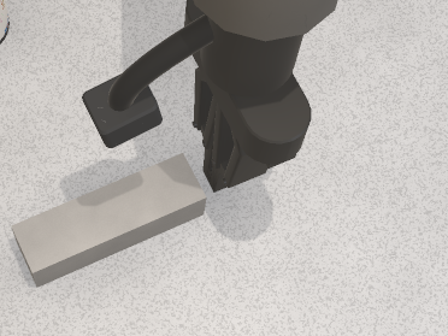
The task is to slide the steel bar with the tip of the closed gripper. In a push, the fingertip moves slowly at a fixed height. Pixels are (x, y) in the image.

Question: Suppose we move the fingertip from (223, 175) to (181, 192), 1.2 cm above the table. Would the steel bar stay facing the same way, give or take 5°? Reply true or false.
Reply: true
